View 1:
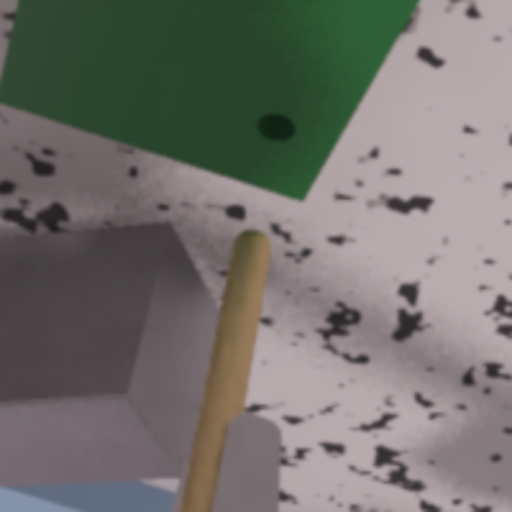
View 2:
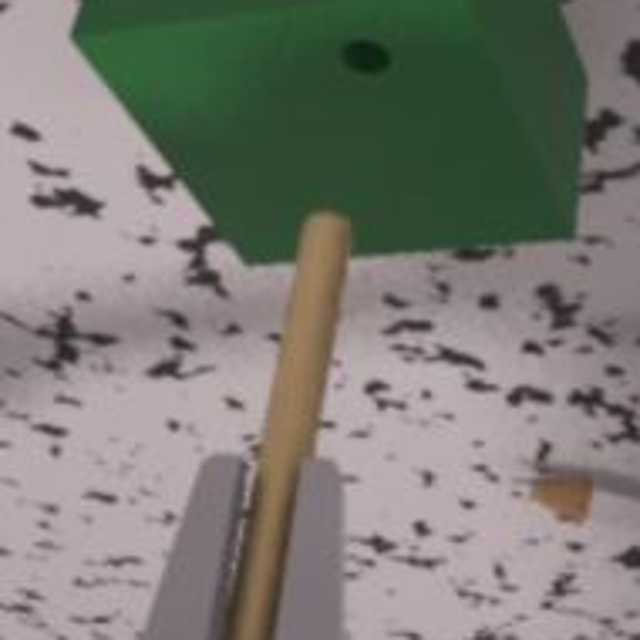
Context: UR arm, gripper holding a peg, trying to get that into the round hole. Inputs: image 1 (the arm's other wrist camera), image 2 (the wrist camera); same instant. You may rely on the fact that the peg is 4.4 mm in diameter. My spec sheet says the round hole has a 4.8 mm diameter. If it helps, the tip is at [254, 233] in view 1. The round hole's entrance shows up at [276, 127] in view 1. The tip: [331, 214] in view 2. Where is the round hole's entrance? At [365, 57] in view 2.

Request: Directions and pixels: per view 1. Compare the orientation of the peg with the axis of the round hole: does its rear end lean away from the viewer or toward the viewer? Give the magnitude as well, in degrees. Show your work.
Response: If it were straight, the peg would be seen about 51° from end-on
It's seen about 52° from end-on
Its rear end leans 52 - 51 = 1° away from the viewer, so its tip points toward the viewer
Answer: away, 1°

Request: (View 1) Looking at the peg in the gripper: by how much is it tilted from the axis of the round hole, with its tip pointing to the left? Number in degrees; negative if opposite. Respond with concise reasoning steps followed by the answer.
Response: Tip at [254, 233]
30 mm back along its center line: [210, 474]
If it were straight, that would be at [209, 472]
The difference has a component of 0.8 px to the right
At about 10.45 px/mm, that's 0.8 / 10.45 = 0.1 mm
Its rear end leans asin(0.1 / 30) = 0° that way
Answer: 0
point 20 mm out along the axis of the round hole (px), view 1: [252, 254]
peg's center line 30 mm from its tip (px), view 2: [270, 541]
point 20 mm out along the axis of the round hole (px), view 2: [330, 235]
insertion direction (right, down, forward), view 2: [0.09, -0.81, 0.58]
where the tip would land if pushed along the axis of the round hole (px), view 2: [361, 59]
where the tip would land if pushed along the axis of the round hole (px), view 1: [275, 124]

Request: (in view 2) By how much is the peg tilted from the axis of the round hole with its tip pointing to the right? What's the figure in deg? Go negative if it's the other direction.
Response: 0

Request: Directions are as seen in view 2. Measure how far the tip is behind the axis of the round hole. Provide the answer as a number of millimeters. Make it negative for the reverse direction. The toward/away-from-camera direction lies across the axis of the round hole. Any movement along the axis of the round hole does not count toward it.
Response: 0.5

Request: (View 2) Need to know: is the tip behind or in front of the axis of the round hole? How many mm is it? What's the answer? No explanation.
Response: behind, 0.5 mm
